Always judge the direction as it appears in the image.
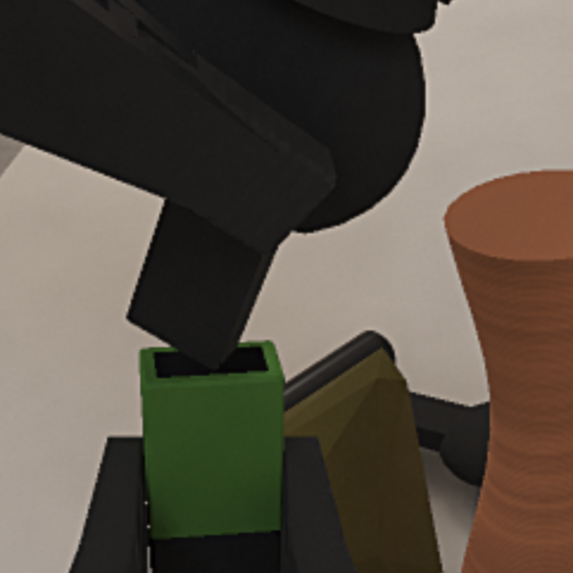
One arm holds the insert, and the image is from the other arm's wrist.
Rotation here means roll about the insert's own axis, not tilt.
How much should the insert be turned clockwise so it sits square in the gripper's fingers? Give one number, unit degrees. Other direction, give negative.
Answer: -31
